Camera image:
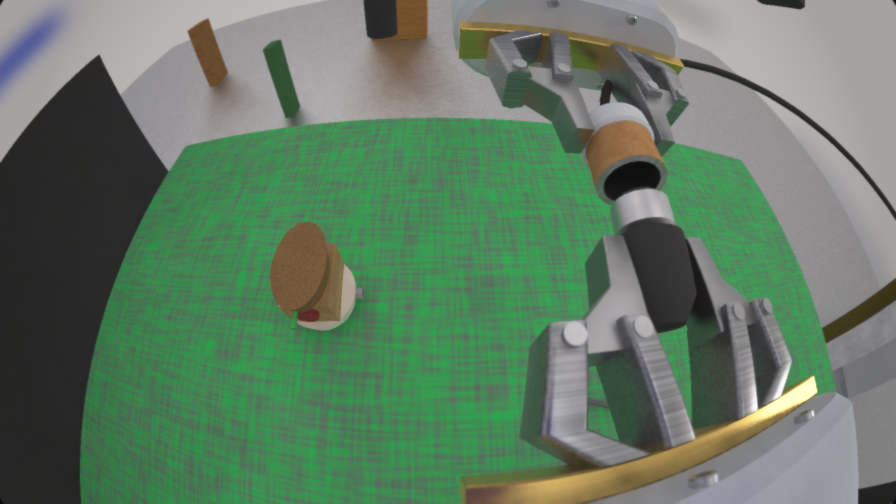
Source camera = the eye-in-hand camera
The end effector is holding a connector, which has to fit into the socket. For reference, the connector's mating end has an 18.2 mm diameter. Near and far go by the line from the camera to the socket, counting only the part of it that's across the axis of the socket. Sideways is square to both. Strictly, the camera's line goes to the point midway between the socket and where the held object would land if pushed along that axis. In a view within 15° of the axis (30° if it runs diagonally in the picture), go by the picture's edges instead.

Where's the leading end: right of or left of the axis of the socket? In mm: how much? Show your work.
Leading end at x=637, y=199, socket at x=632, y=183
Gap along the axis ≈ 6.4 mm
Pushed straight in, it lands at x=631, y=183
Its miss has a component of 0.5 px left
Scale that way ≈ 3.13 px/mm
Offset = 0.5 / 3.13 = 0.2 mm
=> Left, 0.2 mm
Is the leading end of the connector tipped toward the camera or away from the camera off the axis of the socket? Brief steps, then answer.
Leading end at x=637, y=199
30 mm back along its center line: x=656, y=300
If it were straight, that would be at x=664, y=297
The difference has a component of 1.6 px away from the camera
At about 1.18 px/mm, that's 1.6 / 1.18 = 1.4 mm
Its tail end leans asin(1.4 / 30) = 3° that way, so its leading end points toward the camera
=> Toward
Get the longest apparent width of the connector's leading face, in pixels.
41 px
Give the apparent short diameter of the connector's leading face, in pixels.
23 px
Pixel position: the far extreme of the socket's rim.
x=638, y=199
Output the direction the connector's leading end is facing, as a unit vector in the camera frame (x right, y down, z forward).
[0.08, -0.91, 0.42]
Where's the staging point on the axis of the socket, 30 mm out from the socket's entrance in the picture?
x=659, y=273
